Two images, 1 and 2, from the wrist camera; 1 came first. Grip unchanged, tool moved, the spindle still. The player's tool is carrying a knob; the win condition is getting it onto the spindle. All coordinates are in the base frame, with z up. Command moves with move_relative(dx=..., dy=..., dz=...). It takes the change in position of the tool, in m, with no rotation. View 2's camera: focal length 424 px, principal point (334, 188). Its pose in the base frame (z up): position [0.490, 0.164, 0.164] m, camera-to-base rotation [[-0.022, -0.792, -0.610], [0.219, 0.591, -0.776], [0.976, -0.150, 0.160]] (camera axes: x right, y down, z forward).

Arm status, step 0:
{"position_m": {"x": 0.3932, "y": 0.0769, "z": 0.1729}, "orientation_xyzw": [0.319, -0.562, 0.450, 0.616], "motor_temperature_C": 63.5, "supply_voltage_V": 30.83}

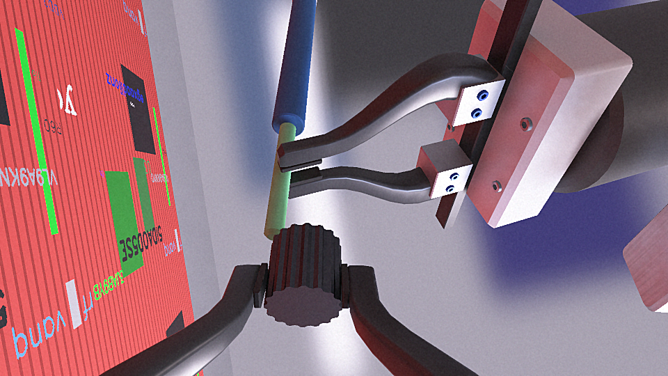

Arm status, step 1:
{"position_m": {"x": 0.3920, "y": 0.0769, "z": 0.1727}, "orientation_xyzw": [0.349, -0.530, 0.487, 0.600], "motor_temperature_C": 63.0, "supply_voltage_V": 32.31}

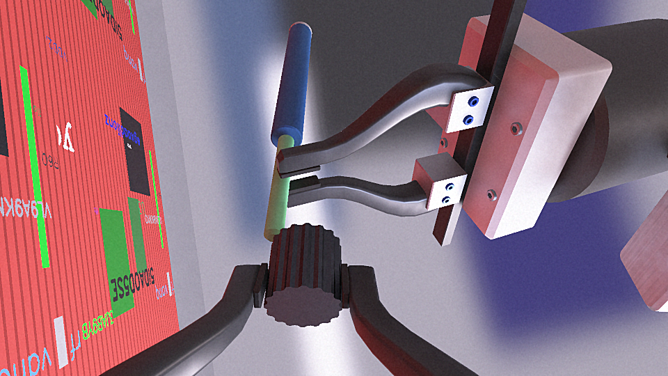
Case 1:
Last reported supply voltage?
32.31 V
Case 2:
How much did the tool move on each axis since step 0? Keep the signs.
{"x": -0.0012, "y": 0.0000, "z": -0.0002}
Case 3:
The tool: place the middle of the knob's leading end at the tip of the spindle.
move_relative(dx=0.0012, dy=-0.0048, dz=-0.0101)
